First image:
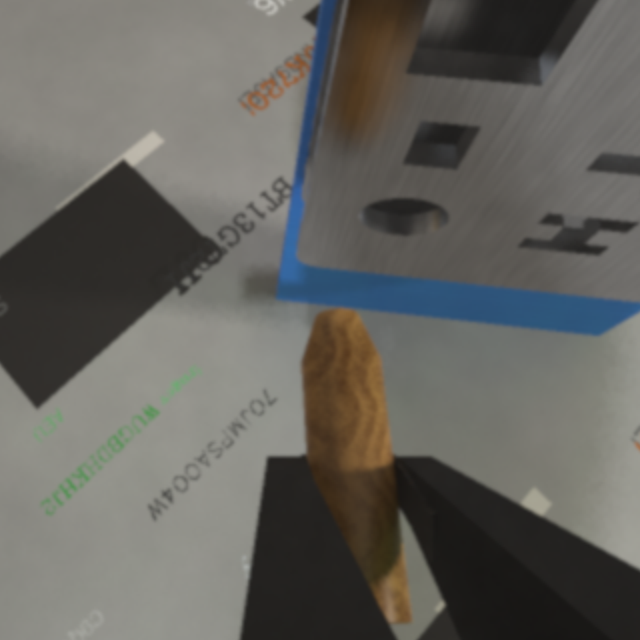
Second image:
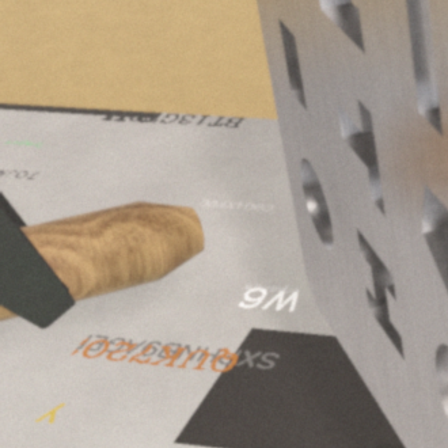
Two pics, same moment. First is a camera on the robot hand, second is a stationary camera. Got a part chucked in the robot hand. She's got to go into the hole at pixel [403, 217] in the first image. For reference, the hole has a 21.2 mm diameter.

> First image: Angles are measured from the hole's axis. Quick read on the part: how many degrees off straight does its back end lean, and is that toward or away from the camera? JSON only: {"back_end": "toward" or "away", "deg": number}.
{"back_end": "toward", "deg": 5}
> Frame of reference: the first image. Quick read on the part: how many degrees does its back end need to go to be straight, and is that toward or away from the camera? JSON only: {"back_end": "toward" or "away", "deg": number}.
{"back_end": "away", "deg": 5}
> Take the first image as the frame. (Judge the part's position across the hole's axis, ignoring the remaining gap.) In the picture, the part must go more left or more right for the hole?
More right
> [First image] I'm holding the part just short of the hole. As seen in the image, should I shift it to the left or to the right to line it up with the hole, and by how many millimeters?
To the right, 14.8 mm
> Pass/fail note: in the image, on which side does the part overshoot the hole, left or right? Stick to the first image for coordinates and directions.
Left
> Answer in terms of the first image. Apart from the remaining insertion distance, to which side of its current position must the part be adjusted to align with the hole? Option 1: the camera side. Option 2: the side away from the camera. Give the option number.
1
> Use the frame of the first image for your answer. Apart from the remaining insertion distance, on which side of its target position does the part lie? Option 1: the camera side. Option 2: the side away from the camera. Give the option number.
2
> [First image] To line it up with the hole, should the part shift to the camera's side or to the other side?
the camera's side
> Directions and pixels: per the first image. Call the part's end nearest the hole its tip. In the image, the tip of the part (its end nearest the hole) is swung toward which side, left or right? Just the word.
left
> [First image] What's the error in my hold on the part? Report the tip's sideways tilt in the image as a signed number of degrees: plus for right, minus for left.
-8°
